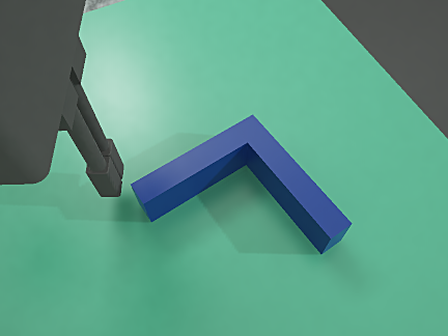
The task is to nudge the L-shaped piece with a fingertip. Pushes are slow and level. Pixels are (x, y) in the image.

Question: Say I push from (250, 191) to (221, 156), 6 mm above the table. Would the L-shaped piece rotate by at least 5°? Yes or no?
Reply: No
